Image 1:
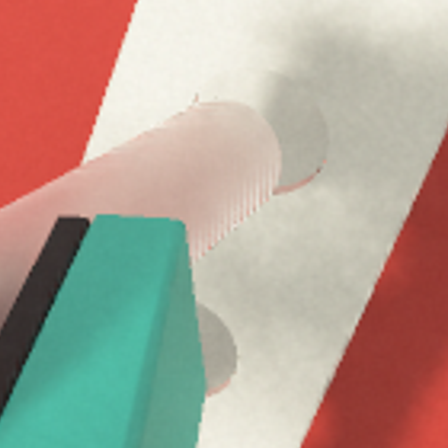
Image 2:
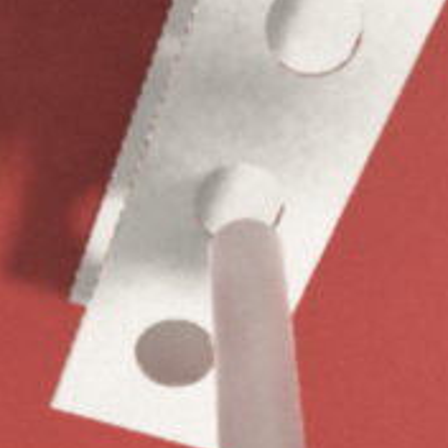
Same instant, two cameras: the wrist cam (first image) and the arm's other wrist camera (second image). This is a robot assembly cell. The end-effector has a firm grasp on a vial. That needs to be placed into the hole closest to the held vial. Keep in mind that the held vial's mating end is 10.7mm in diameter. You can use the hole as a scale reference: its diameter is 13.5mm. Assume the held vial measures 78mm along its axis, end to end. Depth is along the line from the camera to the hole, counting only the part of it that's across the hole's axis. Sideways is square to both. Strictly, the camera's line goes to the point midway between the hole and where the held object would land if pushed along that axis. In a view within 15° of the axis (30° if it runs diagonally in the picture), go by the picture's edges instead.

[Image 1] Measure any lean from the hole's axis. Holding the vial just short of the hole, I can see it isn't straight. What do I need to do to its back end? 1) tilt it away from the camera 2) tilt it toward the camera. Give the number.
1

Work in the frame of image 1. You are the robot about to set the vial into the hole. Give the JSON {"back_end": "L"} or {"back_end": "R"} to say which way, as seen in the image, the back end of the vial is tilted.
{"back_end": "L"}

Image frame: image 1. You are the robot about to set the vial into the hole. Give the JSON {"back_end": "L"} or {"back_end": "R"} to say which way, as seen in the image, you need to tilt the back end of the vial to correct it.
{"back_end": "R"}

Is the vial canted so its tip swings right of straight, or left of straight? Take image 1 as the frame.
Right

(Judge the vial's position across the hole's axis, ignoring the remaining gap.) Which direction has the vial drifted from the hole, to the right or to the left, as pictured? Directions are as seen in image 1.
It has drifted to the left.

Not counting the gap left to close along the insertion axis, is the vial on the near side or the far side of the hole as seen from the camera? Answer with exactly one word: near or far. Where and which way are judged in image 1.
near
